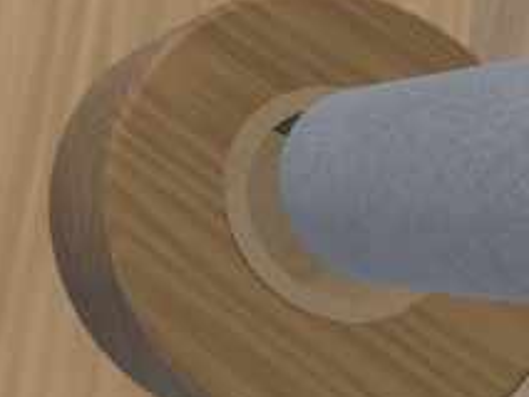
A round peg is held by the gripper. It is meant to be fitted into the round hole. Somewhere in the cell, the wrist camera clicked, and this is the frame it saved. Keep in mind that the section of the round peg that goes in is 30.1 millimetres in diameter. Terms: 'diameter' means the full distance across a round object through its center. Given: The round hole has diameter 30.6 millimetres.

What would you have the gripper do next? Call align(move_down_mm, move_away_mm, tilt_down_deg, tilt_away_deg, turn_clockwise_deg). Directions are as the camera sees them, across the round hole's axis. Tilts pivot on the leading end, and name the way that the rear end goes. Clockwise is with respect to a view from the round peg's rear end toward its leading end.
align(1.8, -0.4, -2, 0, 0)
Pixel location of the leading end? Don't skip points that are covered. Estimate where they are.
(375,185)
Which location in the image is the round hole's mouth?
(340,201)
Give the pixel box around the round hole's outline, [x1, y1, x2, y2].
[247, 107, 433, 298]
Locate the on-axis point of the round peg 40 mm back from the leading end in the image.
(524,181)
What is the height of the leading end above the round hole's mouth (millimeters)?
12.5 mm
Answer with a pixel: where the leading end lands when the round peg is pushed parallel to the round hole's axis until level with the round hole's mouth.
(340,189)
